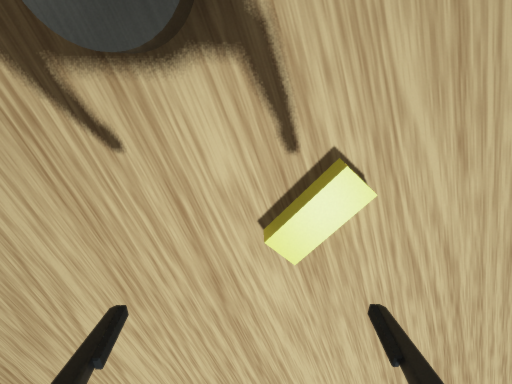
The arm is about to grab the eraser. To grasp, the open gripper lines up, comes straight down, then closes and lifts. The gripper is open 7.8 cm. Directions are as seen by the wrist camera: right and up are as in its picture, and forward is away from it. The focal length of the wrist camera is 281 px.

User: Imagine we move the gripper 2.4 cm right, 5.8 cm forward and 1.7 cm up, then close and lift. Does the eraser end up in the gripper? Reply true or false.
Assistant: true
